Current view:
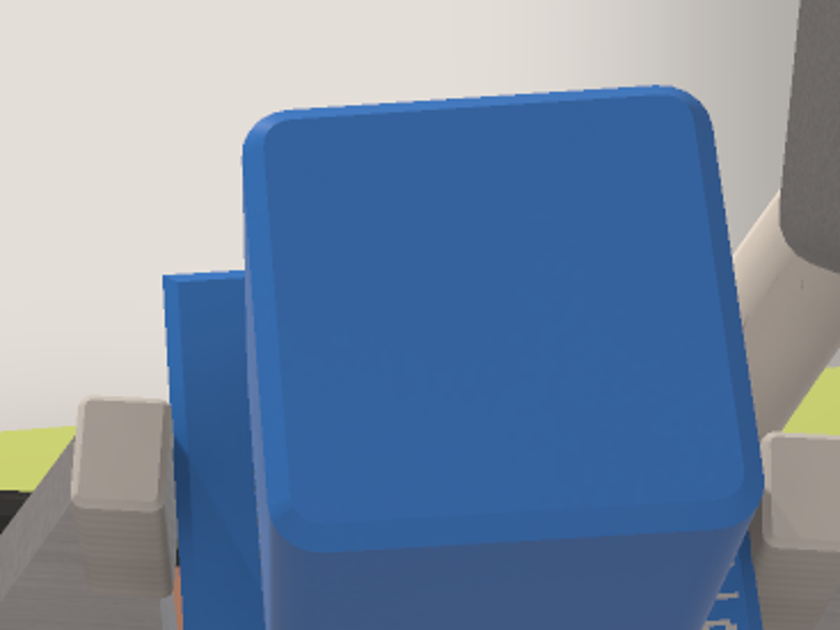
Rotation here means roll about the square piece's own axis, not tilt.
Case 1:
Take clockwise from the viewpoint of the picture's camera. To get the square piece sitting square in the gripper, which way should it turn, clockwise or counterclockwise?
clockwise
